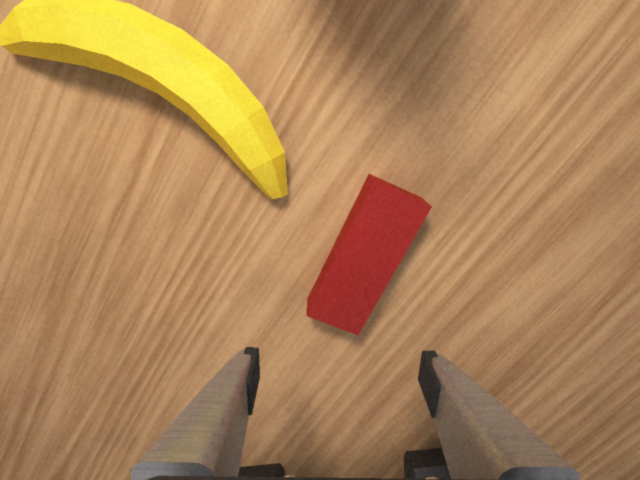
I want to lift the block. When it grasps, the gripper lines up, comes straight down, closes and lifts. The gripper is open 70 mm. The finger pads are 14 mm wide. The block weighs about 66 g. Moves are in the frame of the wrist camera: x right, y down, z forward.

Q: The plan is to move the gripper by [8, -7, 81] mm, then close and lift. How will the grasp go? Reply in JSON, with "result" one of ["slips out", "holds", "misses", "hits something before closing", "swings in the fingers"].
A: {"result": "holds"}

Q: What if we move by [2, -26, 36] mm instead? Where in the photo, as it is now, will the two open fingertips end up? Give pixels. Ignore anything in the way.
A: [274, 290] and [404, 292]

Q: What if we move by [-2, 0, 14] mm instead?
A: [259, 352] and [406, 355]

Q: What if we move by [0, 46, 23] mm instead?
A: [267, 437] and [406, 439]

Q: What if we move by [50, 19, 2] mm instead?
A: [373, 403] and [530, 406]

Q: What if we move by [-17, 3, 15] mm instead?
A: [230, 357] and [375, 360]

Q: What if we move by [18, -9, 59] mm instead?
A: [306, 312] and [421, 315]

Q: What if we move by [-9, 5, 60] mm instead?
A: [261, 336] and [376, 338]
